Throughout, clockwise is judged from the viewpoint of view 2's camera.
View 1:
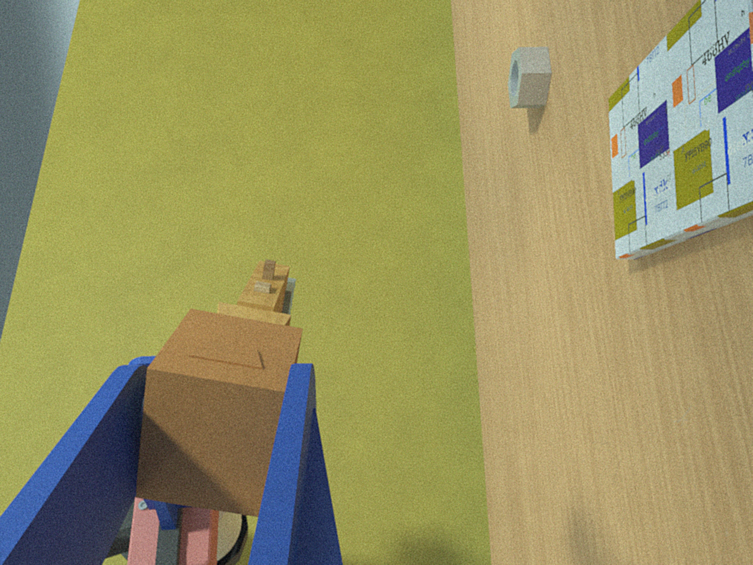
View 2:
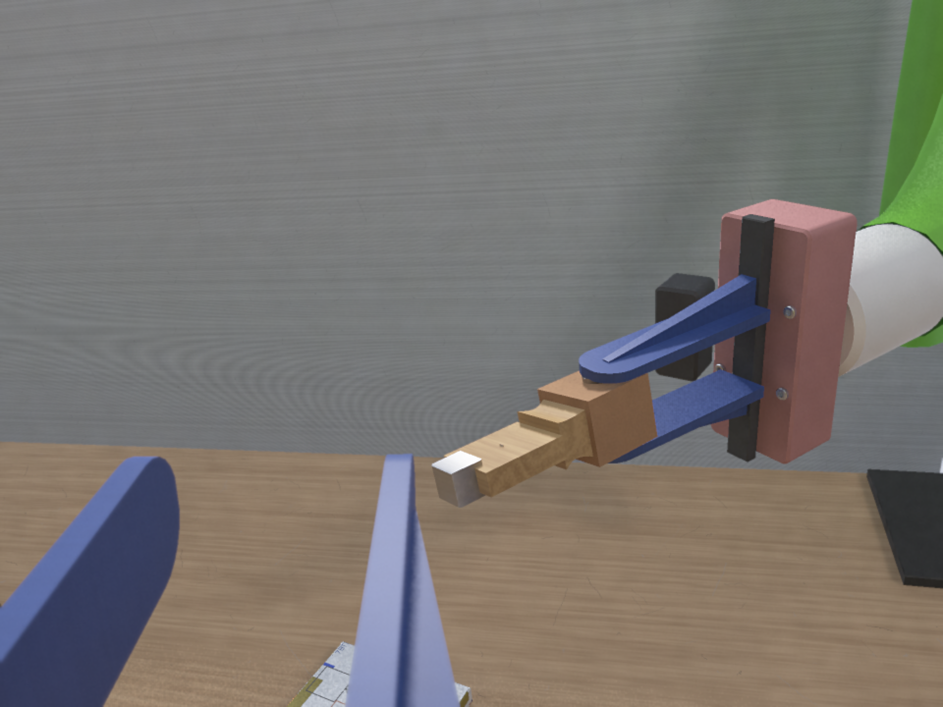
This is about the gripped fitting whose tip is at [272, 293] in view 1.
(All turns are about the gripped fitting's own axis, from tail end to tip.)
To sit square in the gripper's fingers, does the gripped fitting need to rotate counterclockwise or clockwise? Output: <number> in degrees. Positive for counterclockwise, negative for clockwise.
-11
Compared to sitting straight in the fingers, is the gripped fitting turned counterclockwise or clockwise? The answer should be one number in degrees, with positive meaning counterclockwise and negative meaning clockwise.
11
